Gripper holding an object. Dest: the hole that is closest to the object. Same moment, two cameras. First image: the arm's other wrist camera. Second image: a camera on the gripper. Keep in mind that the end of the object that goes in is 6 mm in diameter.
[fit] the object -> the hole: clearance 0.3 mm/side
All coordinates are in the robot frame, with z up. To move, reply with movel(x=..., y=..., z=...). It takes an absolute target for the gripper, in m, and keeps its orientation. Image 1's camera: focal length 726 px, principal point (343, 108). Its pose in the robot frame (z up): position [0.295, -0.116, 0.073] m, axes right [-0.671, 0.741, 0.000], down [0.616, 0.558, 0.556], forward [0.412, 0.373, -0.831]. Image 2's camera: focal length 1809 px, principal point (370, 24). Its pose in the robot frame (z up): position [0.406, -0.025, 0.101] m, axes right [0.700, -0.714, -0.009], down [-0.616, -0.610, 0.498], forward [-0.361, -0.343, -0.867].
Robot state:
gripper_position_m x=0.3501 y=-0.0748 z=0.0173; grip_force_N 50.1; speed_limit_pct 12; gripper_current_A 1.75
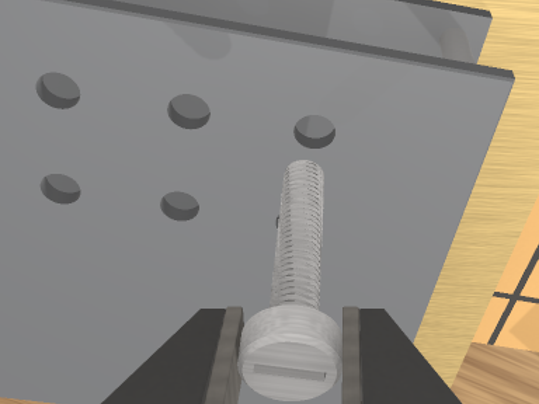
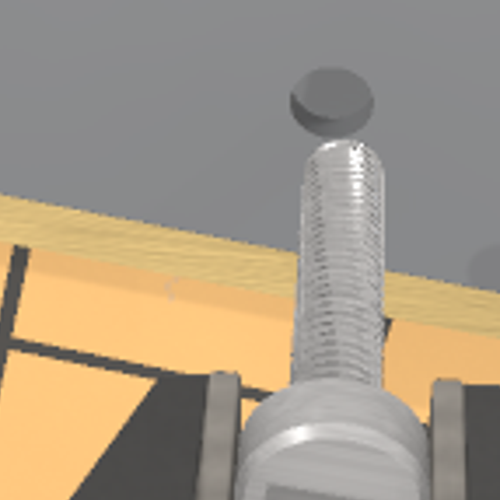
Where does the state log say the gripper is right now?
x=0.3501 y=-0.0748 z=0.0173
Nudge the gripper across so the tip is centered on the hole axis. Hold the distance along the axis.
movel(x=0.3490, y=-0.0742, z=0.0173)
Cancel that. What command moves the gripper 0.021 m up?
movel(x=0.3501, y=-0.0748, z=0.0383)
